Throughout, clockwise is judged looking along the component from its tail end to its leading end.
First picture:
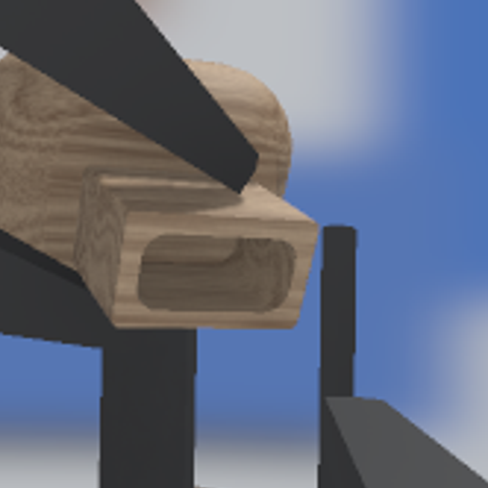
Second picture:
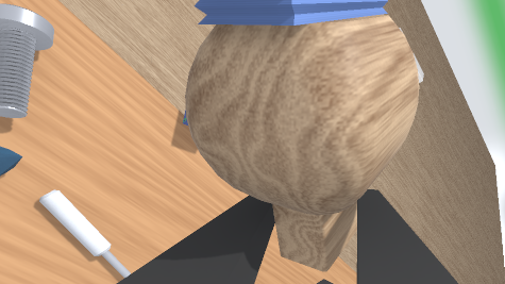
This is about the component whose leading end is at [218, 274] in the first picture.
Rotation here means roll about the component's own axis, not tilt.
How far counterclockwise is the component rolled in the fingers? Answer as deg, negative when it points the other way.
-25

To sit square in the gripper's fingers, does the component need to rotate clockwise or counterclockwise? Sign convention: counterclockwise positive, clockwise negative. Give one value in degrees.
25
